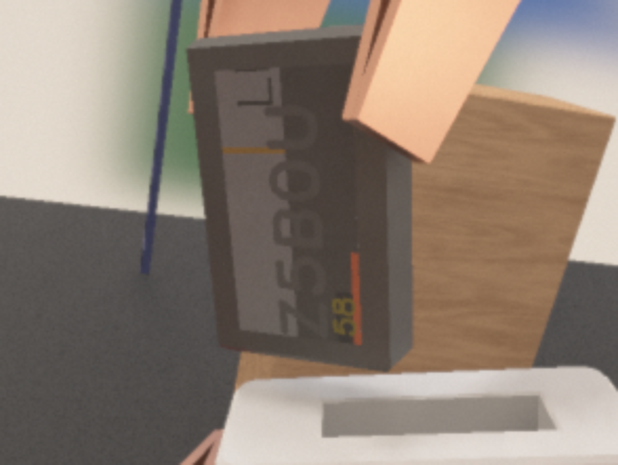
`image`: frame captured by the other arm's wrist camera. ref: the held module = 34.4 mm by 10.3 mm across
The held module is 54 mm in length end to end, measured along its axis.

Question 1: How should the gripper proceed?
Roll the held module 26° anticlockwise, as seen from its rear end. Shift the held module 20.6 mm to the right and 10.2 mm toward the viewer. Then push it straight in.
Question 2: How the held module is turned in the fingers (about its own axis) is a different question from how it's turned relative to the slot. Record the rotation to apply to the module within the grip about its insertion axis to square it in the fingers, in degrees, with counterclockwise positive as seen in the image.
-19°
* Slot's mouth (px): (433, 413)
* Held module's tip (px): (313, 353)
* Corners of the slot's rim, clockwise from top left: (322, 400), (539, 392), (558, 428), (321, 436)
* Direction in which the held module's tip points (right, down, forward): [0.09, 0.91, 0.40]
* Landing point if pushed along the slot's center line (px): (315, 392)
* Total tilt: 0°
